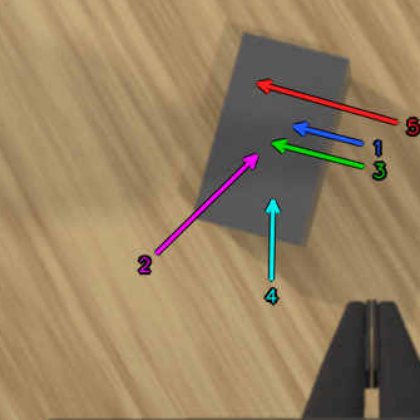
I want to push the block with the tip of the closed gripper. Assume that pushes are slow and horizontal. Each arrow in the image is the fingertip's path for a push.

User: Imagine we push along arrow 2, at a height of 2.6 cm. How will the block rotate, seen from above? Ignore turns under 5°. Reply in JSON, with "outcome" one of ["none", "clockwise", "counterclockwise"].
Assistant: {"outcome": "none"}
